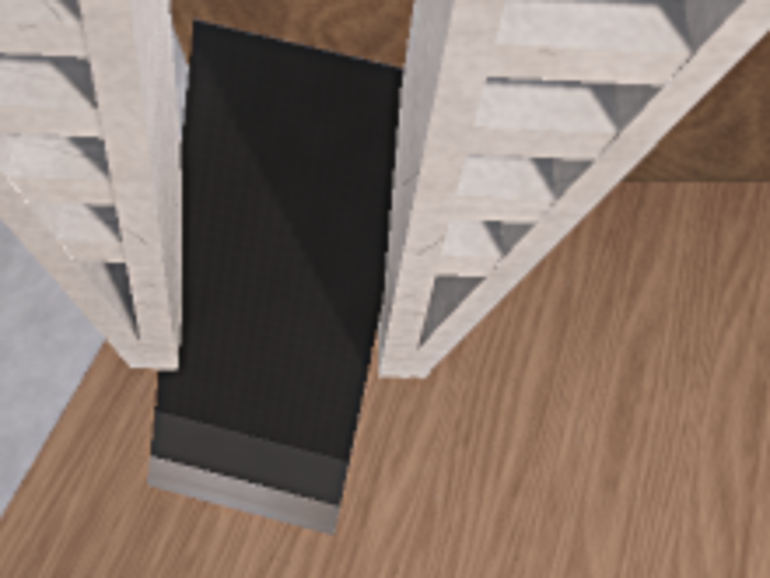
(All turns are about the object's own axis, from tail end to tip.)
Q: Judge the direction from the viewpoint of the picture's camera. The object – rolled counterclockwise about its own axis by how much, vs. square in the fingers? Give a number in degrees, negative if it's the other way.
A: -13.7

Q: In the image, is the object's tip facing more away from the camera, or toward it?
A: away

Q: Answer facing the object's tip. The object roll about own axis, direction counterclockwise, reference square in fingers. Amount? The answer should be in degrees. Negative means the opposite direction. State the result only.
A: 13.7

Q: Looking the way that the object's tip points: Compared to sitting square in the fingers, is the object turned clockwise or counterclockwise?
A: clockwise
